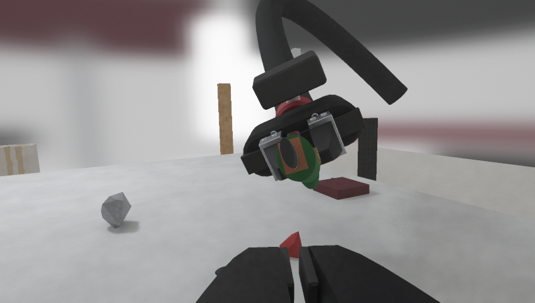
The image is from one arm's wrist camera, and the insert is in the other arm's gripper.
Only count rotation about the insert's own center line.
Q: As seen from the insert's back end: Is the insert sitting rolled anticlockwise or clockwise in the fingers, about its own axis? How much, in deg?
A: 5° anticlockwise
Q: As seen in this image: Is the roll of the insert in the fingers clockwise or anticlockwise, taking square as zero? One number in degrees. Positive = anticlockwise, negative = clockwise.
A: -5
